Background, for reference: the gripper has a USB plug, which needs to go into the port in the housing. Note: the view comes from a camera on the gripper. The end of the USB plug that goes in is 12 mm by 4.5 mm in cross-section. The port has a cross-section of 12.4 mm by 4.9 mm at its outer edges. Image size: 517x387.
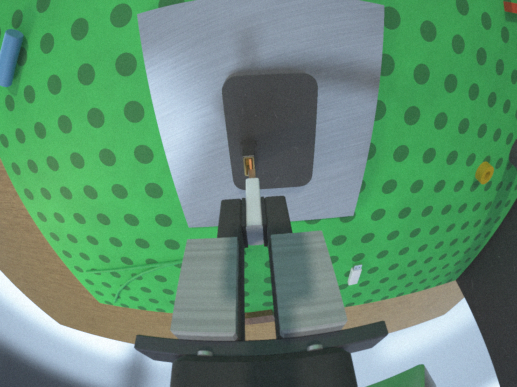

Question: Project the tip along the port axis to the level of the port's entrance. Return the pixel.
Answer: (252, 176)

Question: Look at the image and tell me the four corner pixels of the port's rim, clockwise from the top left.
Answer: (244, 158), (252, 157), (253, 174), (246, 174)

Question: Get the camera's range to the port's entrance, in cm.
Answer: 15.1 cm

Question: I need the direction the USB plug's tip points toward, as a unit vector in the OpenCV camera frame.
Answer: [-0.04, -0.61, 0.79]

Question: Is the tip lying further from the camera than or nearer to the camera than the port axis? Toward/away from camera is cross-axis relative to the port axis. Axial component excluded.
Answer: Further

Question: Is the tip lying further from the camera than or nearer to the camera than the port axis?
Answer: Further

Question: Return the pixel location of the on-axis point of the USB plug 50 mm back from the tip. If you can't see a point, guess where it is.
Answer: (255, 233)

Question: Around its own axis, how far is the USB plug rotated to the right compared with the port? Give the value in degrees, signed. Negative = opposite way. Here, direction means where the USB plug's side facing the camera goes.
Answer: 0

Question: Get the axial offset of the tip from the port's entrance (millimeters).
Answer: 0 mm

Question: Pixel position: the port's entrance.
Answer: (249, 166)

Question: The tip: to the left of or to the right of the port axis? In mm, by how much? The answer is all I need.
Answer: Right, 2 mm

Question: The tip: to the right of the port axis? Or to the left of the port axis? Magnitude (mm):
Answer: Right, 2 mm

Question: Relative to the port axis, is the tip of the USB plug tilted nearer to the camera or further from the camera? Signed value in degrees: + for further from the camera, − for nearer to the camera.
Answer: 0

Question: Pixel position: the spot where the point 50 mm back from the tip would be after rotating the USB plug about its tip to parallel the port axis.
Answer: (255, 233)

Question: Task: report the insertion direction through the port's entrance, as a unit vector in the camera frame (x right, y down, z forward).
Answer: [-0.04, -0.61, 0.79]

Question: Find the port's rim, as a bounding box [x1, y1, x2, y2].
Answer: [244, 157, 253, 174]

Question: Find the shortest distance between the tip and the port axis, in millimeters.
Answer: 8 mm
